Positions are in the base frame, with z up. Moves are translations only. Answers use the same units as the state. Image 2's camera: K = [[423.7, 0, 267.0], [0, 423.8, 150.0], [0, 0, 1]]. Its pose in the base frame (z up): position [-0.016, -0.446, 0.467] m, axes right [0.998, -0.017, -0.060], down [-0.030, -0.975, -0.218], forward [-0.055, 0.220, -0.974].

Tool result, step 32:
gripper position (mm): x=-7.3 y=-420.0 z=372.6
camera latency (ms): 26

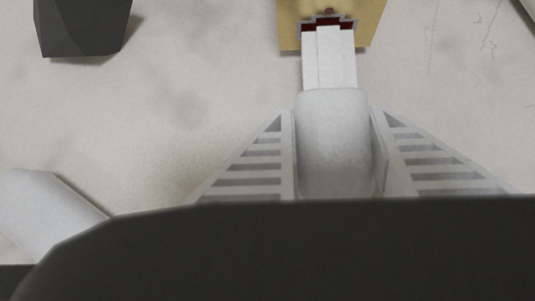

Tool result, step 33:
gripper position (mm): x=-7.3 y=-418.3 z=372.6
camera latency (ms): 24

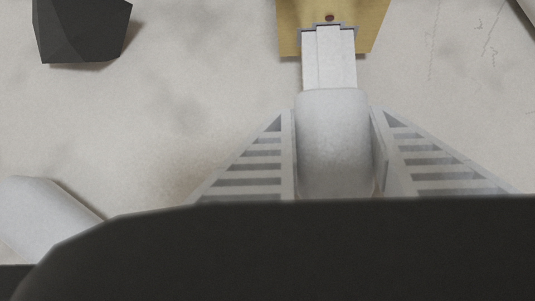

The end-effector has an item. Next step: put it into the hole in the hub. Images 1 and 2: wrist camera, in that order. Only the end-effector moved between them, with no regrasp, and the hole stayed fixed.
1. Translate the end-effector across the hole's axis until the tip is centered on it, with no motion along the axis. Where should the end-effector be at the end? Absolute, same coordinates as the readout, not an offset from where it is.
x=-7.2 y=-418.3 z=372.6
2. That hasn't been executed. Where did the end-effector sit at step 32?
x=-7.3 y=-420.0 z=372.6
